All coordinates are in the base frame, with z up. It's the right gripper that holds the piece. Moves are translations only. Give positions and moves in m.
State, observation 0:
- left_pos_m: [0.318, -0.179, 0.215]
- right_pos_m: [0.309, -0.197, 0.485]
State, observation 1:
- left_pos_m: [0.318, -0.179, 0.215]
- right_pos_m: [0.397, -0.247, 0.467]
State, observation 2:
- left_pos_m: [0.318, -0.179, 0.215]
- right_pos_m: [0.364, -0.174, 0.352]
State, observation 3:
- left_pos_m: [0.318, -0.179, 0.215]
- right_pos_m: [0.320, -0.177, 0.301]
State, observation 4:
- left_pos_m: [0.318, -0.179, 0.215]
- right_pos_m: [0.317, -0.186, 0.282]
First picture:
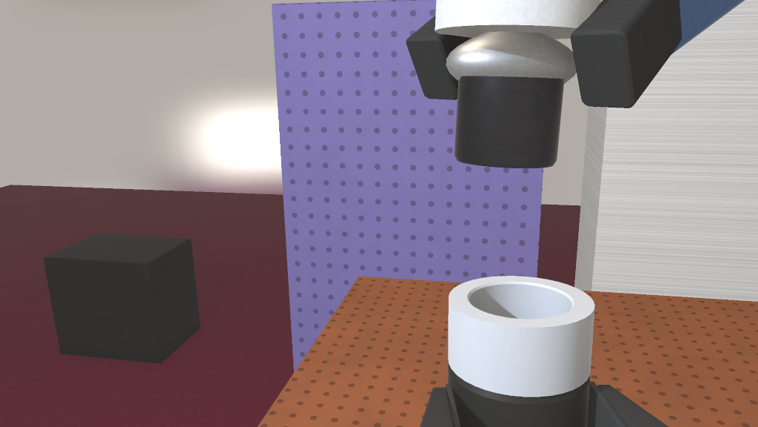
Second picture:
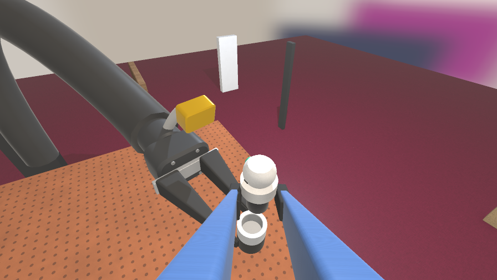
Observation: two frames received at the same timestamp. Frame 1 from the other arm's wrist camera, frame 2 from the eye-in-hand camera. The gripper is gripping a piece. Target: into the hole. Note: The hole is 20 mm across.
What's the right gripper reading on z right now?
0.282 m

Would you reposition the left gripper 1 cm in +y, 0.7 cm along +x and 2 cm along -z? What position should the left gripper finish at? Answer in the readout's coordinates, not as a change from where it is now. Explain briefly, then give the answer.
Now at [0.318, -0.179, 0.215]
Move by [0.007, 0.010, -0.020]
x: 0.318 + 0.007 = 0.325
y: -0.179 + 0.010 = -0.169
z: 0.215 - 0.020 = 0.195
Answer: [0.325, -0.169, 0.195]
